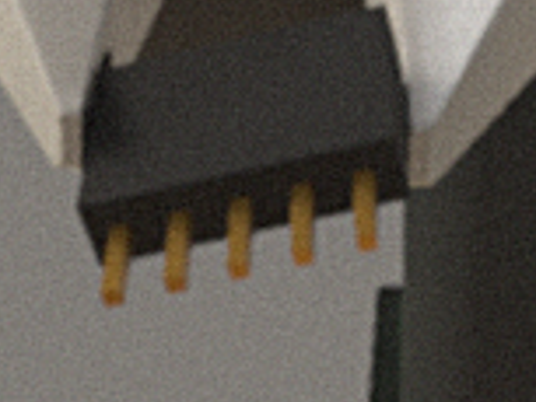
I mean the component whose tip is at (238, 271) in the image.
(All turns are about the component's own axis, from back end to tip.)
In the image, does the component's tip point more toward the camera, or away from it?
Toward
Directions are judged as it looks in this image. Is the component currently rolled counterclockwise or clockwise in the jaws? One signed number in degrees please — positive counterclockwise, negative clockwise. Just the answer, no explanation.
17.7
